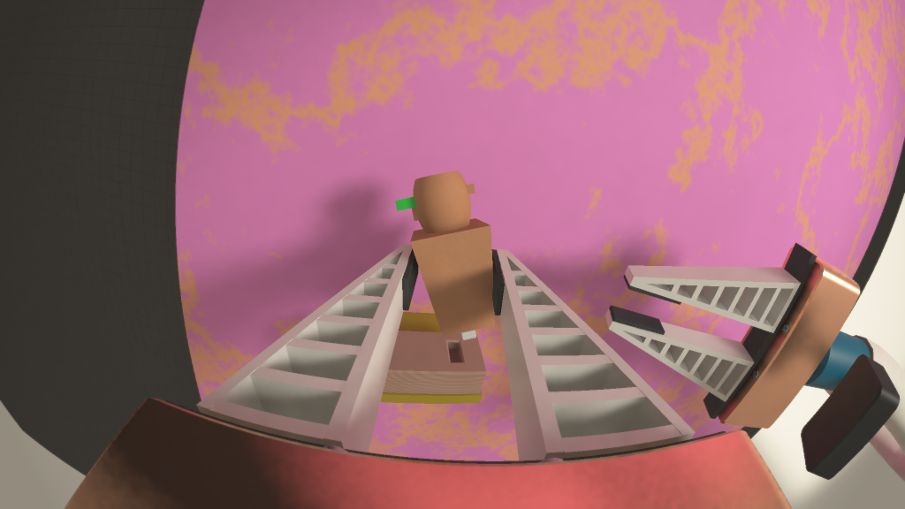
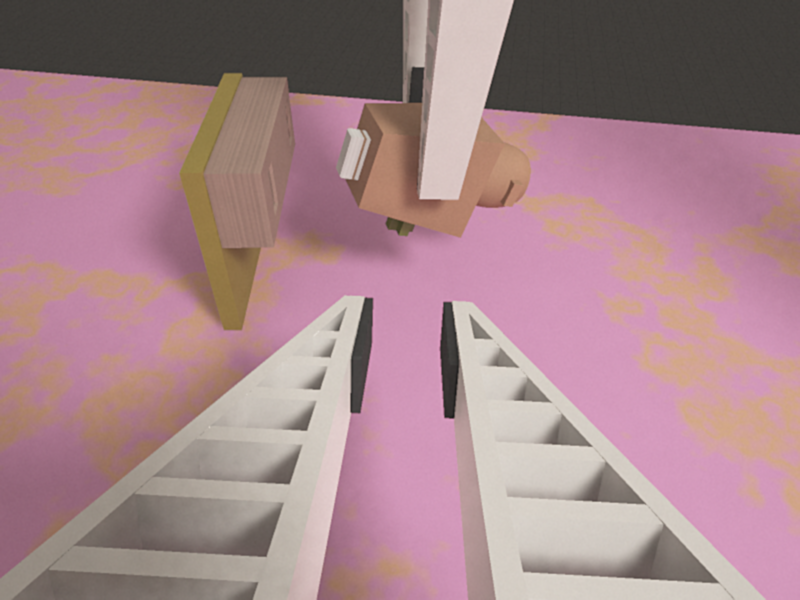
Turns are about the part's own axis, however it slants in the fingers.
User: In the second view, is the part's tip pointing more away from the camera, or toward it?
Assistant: toward

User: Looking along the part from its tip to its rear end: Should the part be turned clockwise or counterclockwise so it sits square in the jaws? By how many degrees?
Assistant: counterclockwise, 5.5 degrees
